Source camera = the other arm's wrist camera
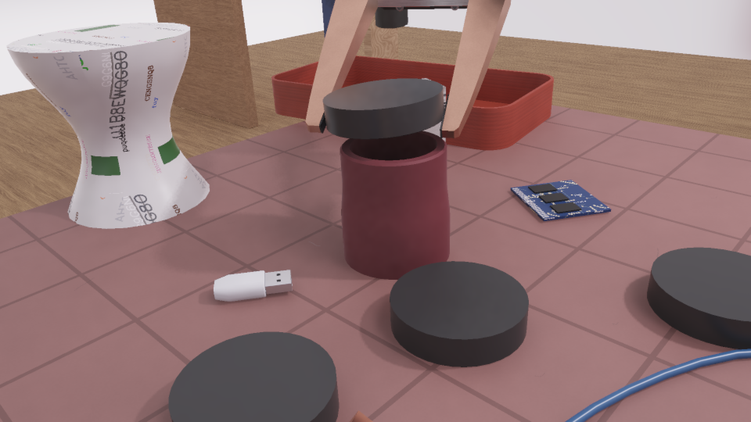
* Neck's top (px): [393, 144]
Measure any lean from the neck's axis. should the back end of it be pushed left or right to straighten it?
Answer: right
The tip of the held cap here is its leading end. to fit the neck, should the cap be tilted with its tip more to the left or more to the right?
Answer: left
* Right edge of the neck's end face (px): [444, 142]
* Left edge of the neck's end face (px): [341, 146]
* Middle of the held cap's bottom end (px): [385, 120]
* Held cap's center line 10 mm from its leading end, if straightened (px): [384, 99]
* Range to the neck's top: 28.1 cm
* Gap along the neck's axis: 9.8 mm
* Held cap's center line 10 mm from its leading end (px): [383, 99]
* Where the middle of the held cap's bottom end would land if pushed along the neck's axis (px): [386, 140]
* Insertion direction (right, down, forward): [0.04, 0.90, 0.43]
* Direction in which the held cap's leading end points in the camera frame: [0.11, 0.90, 0.41]
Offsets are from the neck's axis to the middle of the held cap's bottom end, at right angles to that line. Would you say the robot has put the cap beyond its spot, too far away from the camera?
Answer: Yes
